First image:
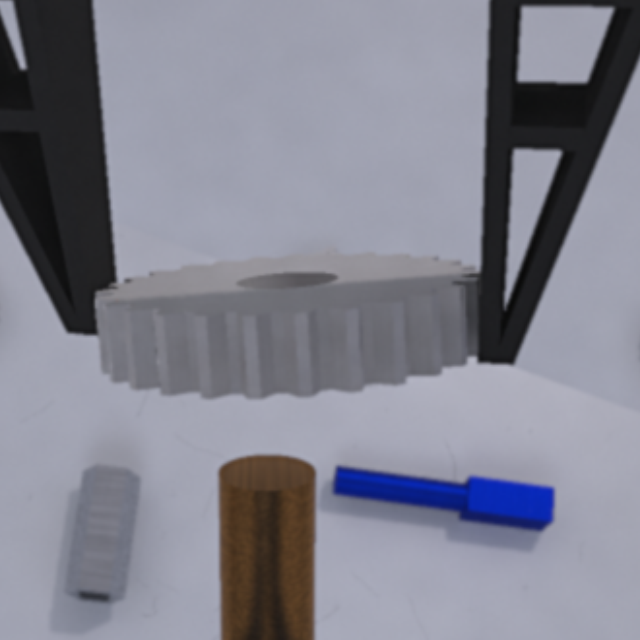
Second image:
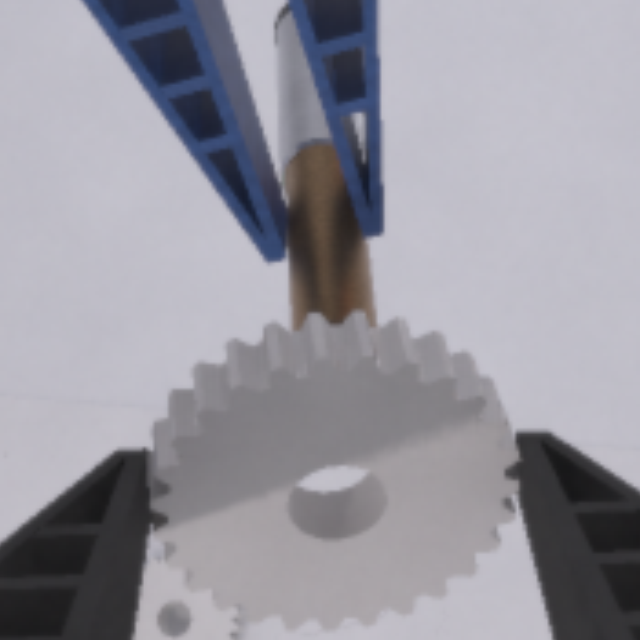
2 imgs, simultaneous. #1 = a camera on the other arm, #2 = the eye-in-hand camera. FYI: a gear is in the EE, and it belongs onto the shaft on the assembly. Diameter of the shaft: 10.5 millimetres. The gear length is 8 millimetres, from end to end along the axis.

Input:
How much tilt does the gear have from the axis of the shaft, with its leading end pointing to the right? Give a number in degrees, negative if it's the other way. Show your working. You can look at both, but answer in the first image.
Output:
Leading end at [291, 352]
10 mm back along its center line: [286, 260]
If it were straight, that would be at [291, 261]
The difference has a component of 5.8 px to the left
At about 9.44 px/mm, that's 5.8 / 9.44 = 0.6 mm
Its tail end leans asin(0.6 / 10) = 3° that way, so its leading end points to the right
Final answer: 3

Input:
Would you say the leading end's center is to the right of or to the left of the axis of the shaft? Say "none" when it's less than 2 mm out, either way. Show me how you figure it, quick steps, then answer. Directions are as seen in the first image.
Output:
Leading end at [291, 352], shaft at [267, 471]
Gap along the axis ≈ 11.9 mm
Pushed straight on, it lands at [291, 455]
Its miss has a component of 24.3 px to the right
Scale that way ≈ 9.18 px/mm
Offset = 24.3 / 9.18 = 2.6 mm
Final answer: Right

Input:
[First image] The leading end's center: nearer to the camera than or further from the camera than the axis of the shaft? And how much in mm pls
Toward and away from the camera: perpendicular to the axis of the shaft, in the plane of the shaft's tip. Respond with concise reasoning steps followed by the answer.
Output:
The first image: leading end at [291, 352], shaft at [267, 471]
The second image: leading end at [328, 456], shaft at [336, 357]
Let g be the gap along the axis, d the offset away from the first image's camera, and s the offset to the right in the first image
s ≈ 2.6 mm
In the first image it looks 12.9 mm out along the axis: 0.93 g + 0.37 d = 12.9
In the second image it looks 11.2 mm out along the axis: 0.57 g + 0.81 d + 0.16 s = 11.2
Solving: g = 11.9 mm, d = 4.9 mm
Final answer: Further, 4.9 mm

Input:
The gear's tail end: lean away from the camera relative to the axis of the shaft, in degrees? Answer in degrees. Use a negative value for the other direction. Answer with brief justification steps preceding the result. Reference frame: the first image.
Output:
Leading end at [291, 352]
10 mm back along its center line: [286, 260]
If it were straight, that would be at [291, 261]
The difference has a component of 1.5 px further from the camera
At about 2.0 px/mm, that's 1.5 / 2.0 = 0.8 mm
Its tail end leans asin(0.8 / 10) = 5° that way, so its leading end points nearer to the camera
Final answer: 5
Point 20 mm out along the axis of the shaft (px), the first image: [266, 289]
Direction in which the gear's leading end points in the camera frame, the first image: [0.06, 0.97, 0.22]
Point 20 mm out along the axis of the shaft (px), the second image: [344, 463]
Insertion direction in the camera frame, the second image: [-0.02, -0.56, 0.83]
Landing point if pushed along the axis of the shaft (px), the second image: [325, 394]
